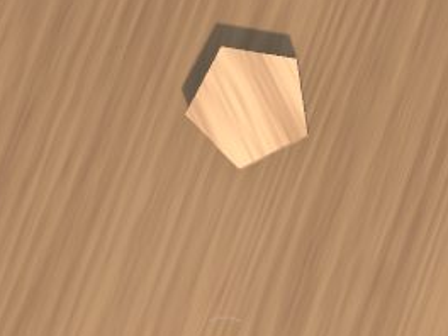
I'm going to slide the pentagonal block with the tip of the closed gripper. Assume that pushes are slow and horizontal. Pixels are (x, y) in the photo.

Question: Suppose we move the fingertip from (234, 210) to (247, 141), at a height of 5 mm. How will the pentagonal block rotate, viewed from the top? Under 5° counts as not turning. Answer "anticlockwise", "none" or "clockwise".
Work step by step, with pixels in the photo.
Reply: In the photo, it goes mostly up.
The center of mass is at (251, 105).
The push's line passes through the center of mass.
Pushing up, through the center of mass, slides it with almost no turn.
Answer: none
